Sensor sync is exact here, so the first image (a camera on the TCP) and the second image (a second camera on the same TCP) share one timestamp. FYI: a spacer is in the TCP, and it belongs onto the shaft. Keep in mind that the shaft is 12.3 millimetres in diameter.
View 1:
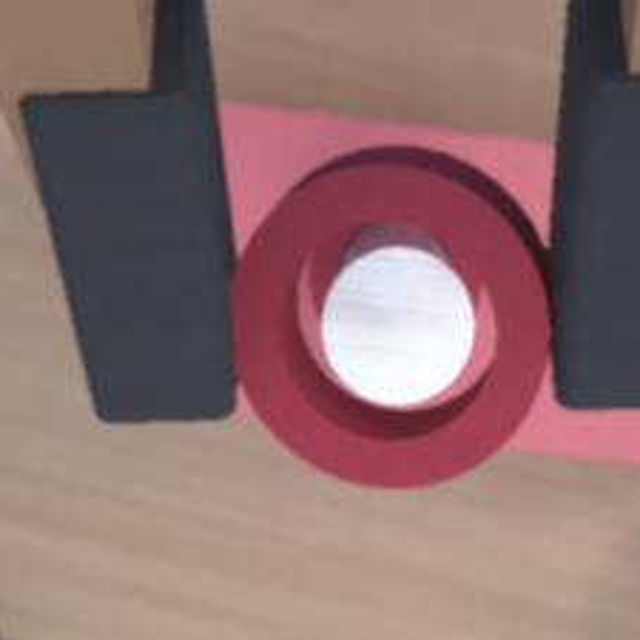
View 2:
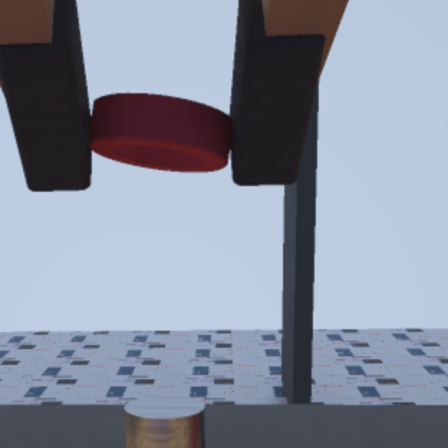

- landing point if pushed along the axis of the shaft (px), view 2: (163, 415)
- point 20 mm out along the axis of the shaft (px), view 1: (398, 353)
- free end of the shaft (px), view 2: (164, 406)
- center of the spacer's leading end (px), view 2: (157, 157)
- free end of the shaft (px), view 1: (397, 326)
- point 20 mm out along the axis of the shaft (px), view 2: (161, 275)
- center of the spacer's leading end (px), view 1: (400, 307)
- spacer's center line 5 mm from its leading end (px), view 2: (162, 119)
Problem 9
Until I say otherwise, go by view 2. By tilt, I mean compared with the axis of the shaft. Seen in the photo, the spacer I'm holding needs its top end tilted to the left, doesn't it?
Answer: Yes
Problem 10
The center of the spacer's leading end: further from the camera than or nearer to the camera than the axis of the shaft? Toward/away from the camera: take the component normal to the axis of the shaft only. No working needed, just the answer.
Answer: nearer
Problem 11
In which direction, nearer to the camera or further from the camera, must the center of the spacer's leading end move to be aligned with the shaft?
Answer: further
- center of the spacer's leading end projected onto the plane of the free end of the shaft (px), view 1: (398, 268)
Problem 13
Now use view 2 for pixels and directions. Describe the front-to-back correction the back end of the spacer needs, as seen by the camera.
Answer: Leaning toward the camera
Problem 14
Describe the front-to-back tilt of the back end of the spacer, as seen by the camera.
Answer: Leaning away from the camera
